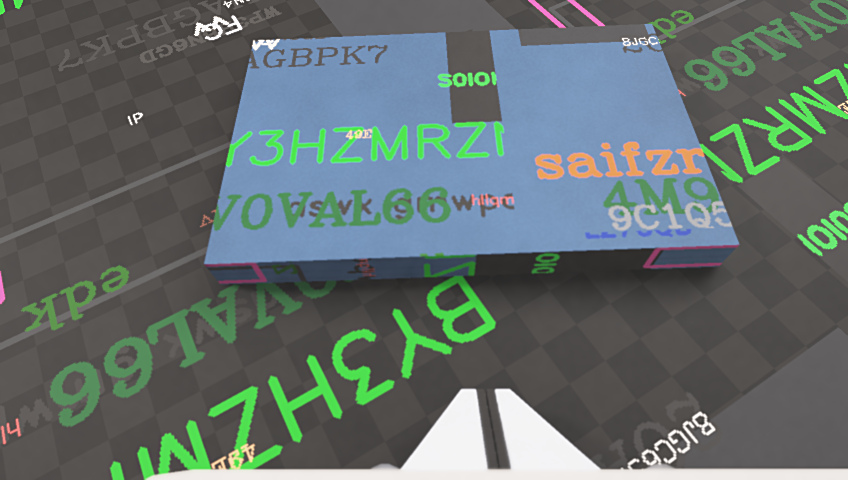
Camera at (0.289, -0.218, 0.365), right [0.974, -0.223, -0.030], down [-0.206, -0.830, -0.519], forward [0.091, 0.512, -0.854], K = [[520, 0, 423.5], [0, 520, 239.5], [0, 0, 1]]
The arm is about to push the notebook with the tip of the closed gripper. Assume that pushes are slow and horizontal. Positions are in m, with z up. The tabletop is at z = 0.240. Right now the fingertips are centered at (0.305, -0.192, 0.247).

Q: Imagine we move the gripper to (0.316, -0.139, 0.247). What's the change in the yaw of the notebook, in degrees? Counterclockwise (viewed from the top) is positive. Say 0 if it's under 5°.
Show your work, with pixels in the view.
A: The push goes from (485, 402) to (466, 202).
In the view, it goes mostly up.
The center of mass is at (459, 140).
The push's line passes through the center of mass.
Pushing up, through the center of mass, slides it with almost no turn.
Answer: 0

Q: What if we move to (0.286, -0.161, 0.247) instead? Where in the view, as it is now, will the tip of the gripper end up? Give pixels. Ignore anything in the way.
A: (374, 295)

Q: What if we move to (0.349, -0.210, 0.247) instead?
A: (708, 437)
